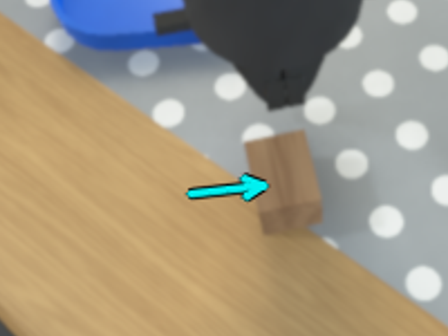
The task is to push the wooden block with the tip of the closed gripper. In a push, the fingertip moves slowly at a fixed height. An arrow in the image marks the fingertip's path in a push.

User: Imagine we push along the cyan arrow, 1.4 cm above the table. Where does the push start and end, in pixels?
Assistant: From (190, 193) to (263, 185)

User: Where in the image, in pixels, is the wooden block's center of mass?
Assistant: (283, 183)

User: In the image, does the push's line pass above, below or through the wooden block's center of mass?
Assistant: Through it

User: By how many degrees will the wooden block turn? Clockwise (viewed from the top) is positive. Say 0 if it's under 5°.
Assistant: 0
